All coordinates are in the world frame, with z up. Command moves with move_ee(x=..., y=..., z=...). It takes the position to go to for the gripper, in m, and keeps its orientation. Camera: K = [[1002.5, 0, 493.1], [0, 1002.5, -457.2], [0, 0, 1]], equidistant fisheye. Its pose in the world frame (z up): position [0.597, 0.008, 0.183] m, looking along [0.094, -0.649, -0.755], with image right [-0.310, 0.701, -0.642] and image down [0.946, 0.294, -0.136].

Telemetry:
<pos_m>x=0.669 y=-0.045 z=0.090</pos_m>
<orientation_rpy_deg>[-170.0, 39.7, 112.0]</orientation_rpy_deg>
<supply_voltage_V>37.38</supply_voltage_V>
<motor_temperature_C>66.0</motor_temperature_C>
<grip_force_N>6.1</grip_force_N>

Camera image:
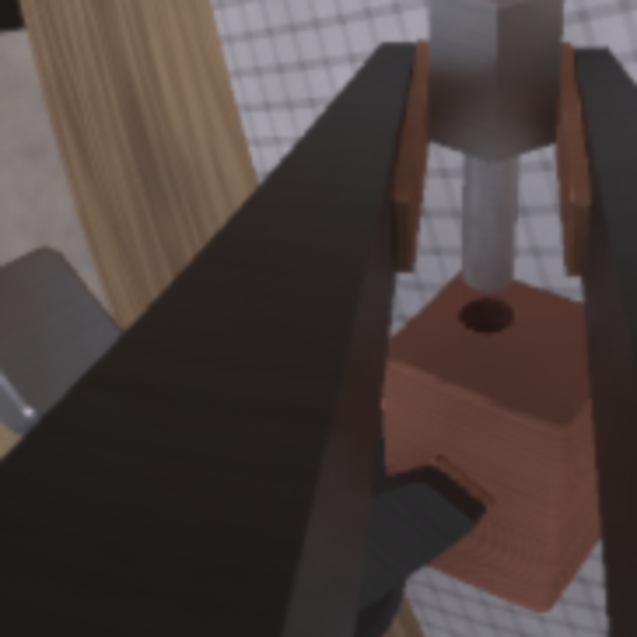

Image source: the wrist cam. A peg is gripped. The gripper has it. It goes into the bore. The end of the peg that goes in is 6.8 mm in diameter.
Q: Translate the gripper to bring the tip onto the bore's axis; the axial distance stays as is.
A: move_ee(x=0.669, y=-0.045, z=0.090)
